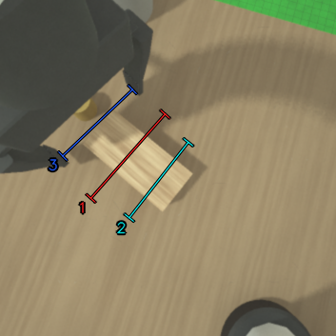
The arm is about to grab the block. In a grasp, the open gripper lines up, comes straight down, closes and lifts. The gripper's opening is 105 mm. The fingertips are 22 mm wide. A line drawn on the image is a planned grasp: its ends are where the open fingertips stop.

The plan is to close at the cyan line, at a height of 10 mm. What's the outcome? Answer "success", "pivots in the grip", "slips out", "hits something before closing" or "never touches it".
success
